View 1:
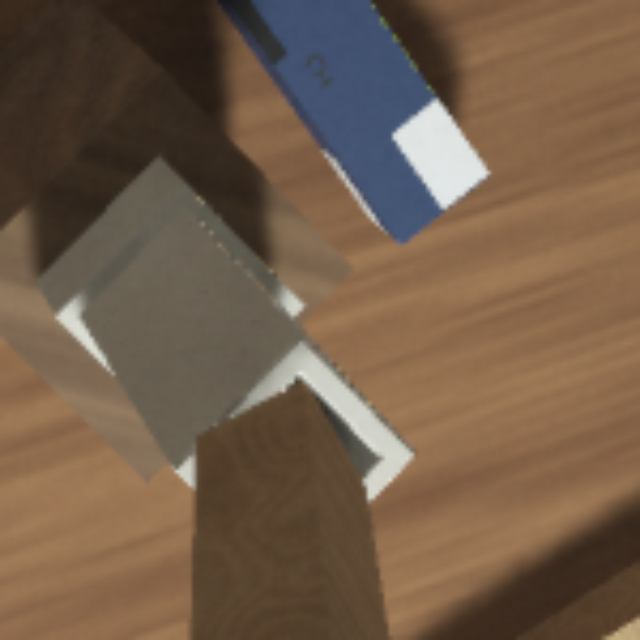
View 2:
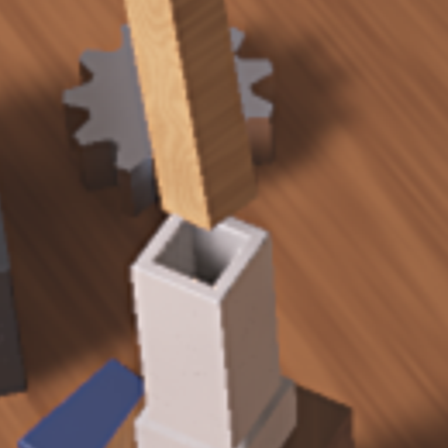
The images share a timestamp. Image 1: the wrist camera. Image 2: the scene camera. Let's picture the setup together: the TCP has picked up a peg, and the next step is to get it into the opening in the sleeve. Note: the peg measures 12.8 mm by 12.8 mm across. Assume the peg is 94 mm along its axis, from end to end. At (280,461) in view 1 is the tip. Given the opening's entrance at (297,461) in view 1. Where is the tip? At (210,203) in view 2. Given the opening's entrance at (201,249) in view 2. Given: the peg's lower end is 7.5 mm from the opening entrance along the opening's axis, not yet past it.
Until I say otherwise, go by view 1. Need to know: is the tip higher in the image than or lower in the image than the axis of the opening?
higher

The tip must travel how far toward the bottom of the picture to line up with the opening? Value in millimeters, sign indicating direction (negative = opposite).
3.5

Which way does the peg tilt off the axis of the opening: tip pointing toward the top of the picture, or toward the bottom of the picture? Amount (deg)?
up, 1°

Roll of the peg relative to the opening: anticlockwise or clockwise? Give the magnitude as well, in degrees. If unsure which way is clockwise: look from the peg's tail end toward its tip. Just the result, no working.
clockwise, 13°

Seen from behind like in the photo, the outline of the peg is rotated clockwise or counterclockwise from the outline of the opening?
clockwise

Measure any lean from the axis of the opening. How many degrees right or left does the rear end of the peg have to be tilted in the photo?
16° right.

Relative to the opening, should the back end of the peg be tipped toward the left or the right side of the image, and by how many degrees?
Toward the right side, 16 degrees

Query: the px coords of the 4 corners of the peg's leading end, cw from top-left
(195,437), (304,378), (366,485), (257,543)

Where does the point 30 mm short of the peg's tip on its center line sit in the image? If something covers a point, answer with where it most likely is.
(290,605)

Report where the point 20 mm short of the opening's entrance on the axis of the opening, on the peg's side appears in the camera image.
(360,544)

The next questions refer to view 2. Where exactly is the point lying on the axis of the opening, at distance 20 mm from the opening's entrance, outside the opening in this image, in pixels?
(195,181)

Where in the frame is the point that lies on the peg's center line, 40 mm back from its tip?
(179,27)

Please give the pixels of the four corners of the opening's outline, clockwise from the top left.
(190,213), (248,237), (213,285), (154,260)

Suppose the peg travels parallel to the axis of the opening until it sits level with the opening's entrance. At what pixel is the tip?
(212,228)

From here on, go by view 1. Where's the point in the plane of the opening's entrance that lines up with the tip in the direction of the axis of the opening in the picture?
(259,433)
